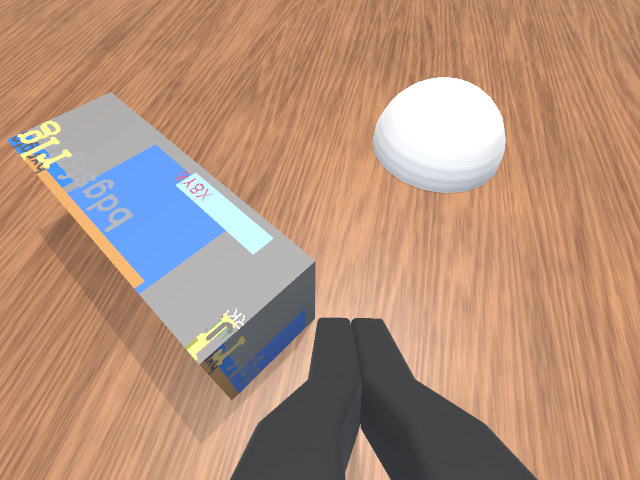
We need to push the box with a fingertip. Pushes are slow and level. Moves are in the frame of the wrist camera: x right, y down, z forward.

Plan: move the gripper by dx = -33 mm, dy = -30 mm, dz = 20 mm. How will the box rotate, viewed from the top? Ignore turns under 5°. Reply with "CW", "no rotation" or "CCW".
CCW
